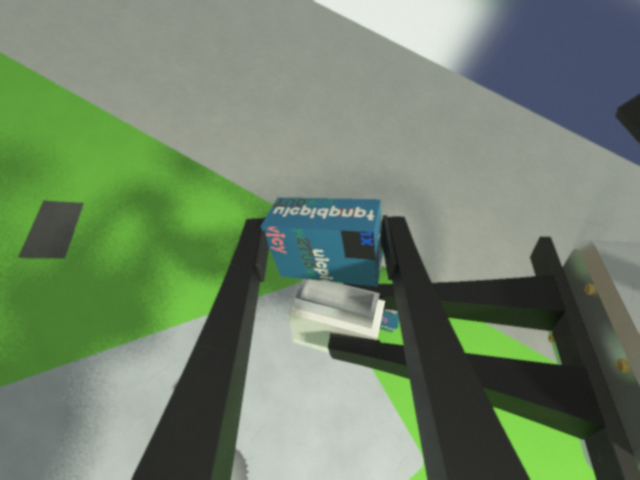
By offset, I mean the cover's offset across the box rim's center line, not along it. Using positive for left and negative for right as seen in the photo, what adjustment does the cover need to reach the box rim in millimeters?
-3 mm
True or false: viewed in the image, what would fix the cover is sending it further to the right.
True
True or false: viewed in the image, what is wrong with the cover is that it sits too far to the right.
False
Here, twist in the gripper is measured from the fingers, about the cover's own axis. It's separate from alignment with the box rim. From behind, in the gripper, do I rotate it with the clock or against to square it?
against
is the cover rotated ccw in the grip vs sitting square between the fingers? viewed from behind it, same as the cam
no
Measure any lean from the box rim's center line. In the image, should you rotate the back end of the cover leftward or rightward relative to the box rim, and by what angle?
Rightward, 9°
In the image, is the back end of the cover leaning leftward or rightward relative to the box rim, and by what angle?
Leftward, 9°
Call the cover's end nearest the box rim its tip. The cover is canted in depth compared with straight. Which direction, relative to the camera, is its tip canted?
Toward the camera
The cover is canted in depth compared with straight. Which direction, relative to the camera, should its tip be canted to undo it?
Away from the camera
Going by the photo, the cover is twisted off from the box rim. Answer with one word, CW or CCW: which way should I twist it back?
CW
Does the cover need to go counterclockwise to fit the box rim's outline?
No
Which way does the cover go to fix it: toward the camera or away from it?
Toward the camera, 2 mm.
